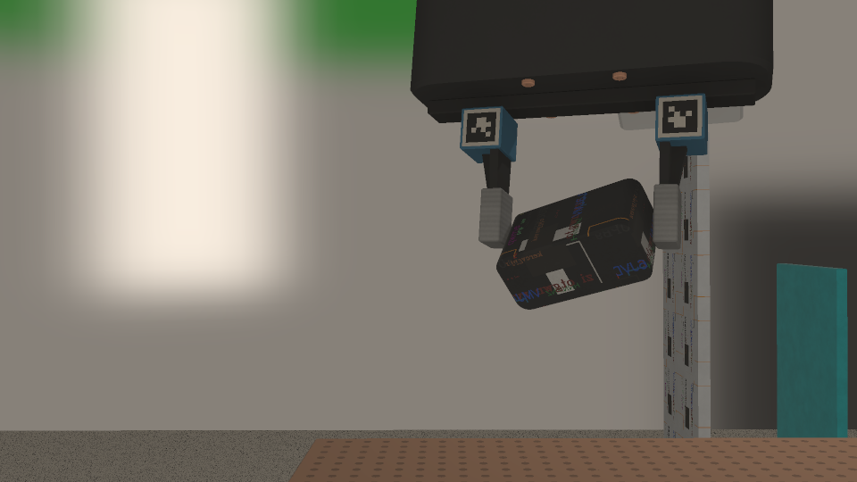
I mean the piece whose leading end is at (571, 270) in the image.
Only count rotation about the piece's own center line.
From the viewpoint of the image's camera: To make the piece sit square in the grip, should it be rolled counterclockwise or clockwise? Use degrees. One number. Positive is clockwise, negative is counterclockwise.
+19
